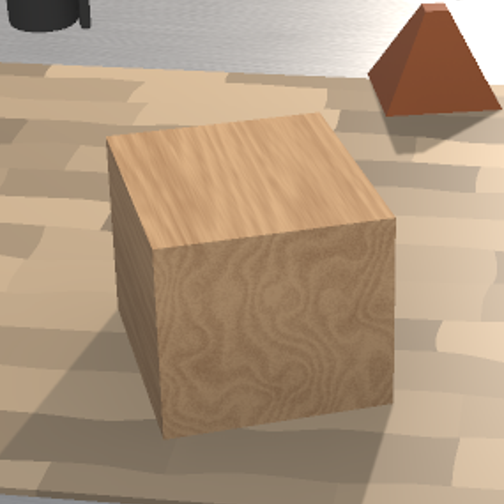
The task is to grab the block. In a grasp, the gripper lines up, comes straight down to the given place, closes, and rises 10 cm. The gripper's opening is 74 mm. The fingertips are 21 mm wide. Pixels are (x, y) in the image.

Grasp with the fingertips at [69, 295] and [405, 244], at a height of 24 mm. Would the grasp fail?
No
